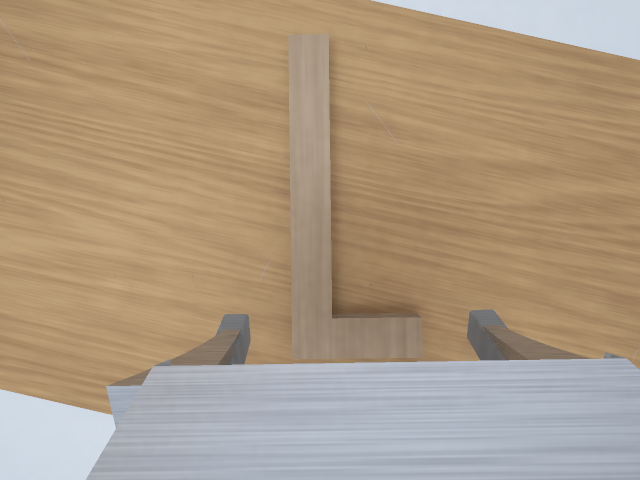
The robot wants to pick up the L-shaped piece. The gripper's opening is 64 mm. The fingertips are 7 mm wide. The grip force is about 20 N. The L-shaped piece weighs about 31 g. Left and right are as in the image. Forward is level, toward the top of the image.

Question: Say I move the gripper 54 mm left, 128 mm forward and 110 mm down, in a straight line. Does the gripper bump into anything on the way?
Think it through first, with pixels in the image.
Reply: Path of the gripper's tip: (358, 325) to (244, 54)
Height above the table: 97 mm to -13 mm
After 134 mm, a finger hits the L-shaped piece at (329, 102).
Answer: Yes

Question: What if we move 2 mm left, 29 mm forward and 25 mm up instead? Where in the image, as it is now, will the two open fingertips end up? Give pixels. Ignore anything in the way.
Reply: (225, 226) and (496, 221)

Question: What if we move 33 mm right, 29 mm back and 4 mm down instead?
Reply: (360, 420) and (571, 417)

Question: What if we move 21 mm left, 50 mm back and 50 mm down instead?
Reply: (220, 425) and (376, 422)

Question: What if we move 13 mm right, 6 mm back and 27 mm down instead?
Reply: (300, 329) and (479, 326)
